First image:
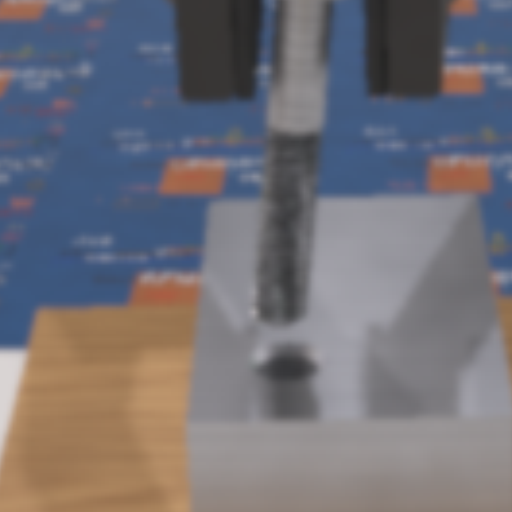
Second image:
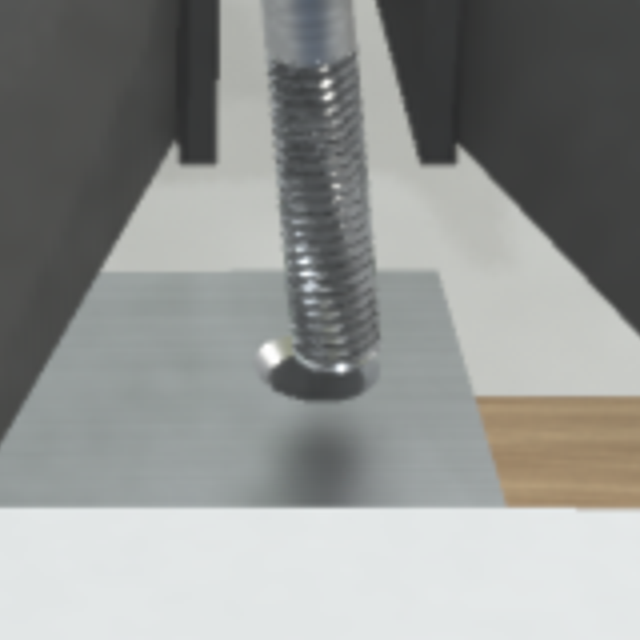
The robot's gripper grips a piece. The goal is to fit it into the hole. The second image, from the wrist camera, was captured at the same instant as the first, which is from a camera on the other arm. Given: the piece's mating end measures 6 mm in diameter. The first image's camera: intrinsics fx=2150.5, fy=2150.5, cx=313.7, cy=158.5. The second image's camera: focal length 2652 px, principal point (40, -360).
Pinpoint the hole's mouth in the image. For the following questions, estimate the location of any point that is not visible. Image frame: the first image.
(287, 361)

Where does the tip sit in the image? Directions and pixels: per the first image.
(279, 315)

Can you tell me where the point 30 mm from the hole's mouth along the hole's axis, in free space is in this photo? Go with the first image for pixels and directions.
(278, 92)

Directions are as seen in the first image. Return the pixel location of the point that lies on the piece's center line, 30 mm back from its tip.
(300, 47)

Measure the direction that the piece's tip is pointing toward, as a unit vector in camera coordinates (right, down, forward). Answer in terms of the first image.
[-0.08, 0.92, 0.38]

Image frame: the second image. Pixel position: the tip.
(336, 349)

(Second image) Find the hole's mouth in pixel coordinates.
(317, 367)

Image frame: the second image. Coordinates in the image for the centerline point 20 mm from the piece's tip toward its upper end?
(313, 72)

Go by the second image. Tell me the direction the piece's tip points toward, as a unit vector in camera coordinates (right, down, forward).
[0.11, 0.95, 0.29]

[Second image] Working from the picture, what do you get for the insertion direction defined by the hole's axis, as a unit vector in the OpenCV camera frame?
[0.00, 0.96, 0.29]

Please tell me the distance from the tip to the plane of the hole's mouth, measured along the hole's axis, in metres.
0.004 m

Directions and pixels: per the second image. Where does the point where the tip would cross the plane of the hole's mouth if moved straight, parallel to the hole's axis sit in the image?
(335, 396)

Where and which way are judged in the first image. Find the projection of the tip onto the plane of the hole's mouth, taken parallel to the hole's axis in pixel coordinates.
(280, 345)

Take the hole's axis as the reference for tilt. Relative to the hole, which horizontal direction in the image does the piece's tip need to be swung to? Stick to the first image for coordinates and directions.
Right

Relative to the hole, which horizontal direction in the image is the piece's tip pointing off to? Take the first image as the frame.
Left

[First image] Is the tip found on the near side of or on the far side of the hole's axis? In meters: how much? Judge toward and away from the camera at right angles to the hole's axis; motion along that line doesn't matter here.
Far side, 0.003 m

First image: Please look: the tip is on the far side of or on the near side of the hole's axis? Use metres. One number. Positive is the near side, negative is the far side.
-0.003

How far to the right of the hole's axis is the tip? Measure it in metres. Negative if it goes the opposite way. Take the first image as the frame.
-0.001

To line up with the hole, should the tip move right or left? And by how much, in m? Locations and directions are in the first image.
Right, 0.001 m
